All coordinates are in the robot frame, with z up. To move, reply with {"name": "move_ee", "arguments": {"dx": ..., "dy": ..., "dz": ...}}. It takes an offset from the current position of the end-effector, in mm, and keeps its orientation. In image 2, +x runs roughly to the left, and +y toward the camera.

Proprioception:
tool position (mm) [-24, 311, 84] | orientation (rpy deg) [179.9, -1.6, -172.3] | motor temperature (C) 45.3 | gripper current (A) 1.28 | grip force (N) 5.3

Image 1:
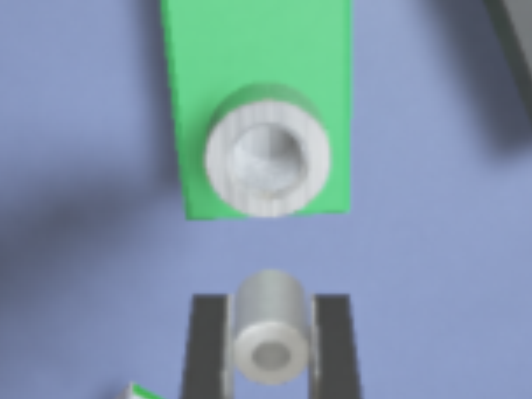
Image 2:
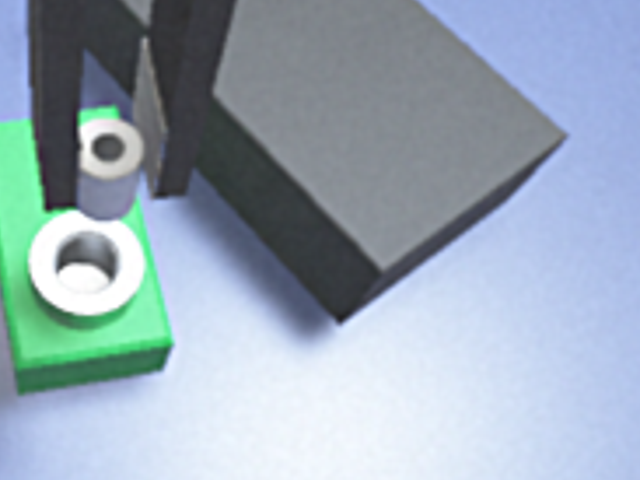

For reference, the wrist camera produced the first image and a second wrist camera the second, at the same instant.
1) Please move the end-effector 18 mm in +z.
{"name": "move_ee", "arguments": {"dx": 0, "dy": 0, "dz": 18}}

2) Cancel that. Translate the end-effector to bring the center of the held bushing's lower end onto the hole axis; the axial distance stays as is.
{"name": "move_ee", "arguments": {"dx": 0, "dy": -7, "dz": 0}}
